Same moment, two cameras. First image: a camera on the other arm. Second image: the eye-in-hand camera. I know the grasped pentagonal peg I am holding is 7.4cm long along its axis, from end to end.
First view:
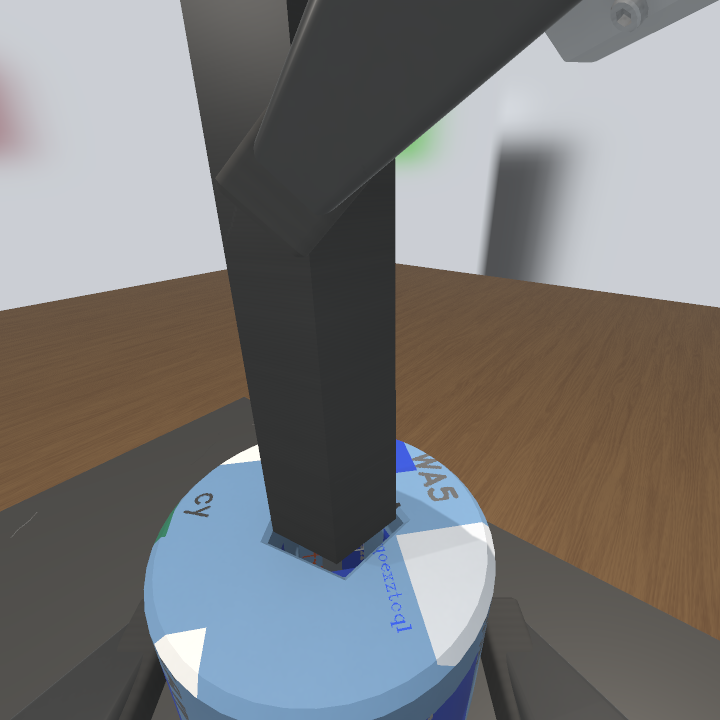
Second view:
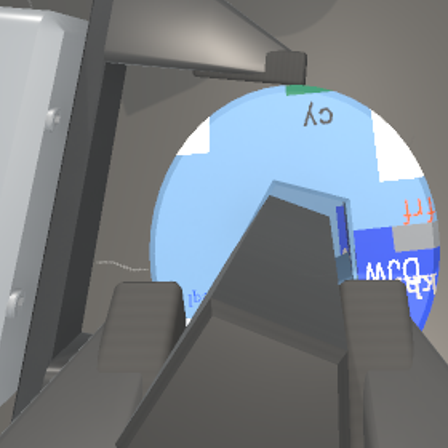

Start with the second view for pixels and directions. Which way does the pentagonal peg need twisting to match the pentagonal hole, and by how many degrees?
Counterclockwise, 5°

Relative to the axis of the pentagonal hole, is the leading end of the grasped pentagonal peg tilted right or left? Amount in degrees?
0°

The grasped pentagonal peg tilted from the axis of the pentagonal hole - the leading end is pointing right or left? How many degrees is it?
0°

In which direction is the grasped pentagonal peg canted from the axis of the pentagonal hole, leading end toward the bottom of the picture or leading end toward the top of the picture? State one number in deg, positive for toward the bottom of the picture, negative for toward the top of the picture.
2

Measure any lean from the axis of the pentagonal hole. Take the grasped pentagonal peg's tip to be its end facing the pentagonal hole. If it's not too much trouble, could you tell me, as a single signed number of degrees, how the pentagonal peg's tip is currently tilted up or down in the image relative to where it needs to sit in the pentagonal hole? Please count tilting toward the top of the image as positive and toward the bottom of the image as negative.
-2°

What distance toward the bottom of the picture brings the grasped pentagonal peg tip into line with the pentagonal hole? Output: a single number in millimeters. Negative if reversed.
0.0

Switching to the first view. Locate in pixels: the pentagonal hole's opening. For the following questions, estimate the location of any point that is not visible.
[334, 512]

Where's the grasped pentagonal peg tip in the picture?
[334, 514]

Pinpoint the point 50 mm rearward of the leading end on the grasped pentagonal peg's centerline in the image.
[307, 191]

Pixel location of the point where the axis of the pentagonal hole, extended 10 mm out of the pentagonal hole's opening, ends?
[332, 466]

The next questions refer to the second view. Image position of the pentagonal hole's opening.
[299, 249]

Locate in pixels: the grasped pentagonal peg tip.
[285, 252]

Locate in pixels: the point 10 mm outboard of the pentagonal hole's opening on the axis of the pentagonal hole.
[297, 263]

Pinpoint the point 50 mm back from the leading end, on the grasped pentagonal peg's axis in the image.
[266, 343]

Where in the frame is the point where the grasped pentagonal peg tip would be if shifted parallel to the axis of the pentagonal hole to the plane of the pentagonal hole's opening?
[286, 249]

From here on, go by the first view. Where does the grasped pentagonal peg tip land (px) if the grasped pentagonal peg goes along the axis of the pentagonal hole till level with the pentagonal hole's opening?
[335, 523]
